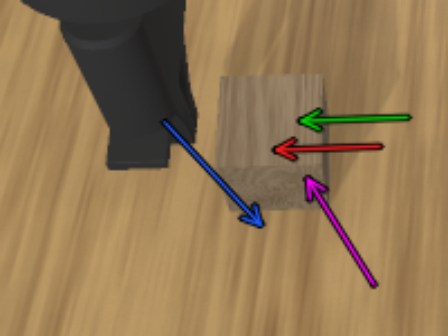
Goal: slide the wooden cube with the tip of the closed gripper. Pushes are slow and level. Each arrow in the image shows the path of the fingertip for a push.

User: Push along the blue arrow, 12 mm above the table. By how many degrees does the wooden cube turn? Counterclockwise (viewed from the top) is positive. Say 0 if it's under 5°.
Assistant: 33
